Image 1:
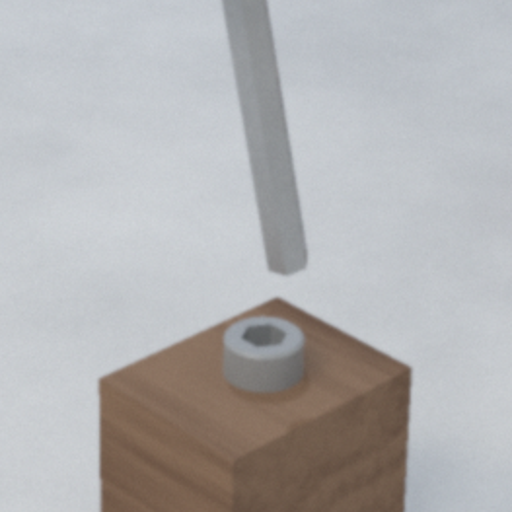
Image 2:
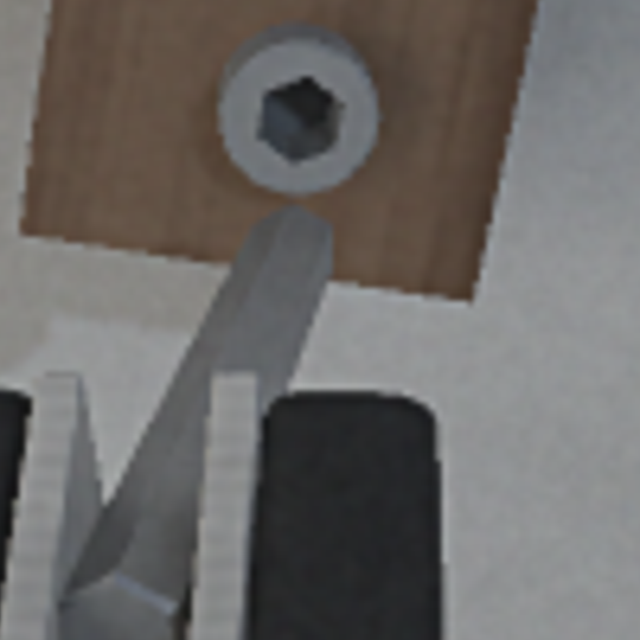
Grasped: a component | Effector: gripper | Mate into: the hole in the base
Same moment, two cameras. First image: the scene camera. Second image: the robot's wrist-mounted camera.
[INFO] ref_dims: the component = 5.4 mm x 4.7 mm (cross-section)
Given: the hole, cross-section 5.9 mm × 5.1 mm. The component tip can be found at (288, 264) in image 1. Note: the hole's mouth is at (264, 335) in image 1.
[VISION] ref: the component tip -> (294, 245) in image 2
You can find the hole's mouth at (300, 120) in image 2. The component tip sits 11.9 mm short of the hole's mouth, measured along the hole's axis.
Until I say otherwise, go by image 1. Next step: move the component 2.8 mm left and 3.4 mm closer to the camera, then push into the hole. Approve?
No. That move goes the wrong way. Swing the component's back end 9° right and 6° farther from the camera, pivoting on its tip. Turn it 12° clockwise, as seen from its back end. Move the component 2.8 mm left and 3.4 mm farther from the camera. Then guide it straight in.
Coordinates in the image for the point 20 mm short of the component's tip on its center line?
(265, 124)
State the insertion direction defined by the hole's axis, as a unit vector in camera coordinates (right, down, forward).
[-0.03, 0.92, 0.38]
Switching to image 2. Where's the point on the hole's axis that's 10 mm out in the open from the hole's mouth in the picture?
(312, 167)
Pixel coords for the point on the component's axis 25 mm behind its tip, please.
(235, 375)
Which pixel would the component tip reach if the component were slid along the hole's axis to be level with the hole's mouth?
(281, 184)
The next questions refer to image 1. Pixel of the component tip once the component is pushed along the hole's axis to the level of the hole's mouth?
(286, 350)
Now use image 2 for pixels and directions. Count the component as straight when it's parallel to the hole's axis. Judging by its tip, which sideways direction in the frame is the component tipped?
Right
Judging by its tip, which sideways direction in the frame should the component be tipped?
Left
